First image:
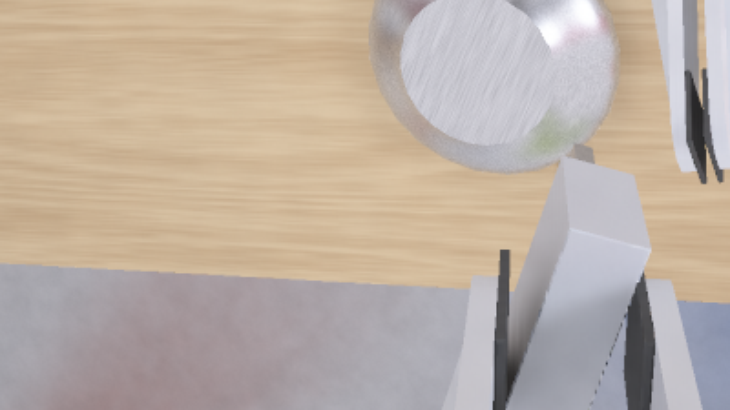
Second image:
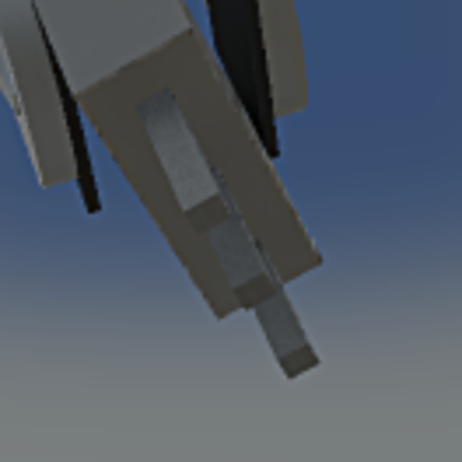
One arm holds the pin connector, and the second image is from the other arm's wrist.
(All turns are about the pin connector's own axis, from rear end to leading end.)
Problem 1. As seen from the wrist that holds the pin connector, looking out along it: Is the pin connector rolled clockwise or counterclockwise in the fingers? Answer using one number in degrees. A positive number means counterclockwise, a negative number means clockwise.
-15.8
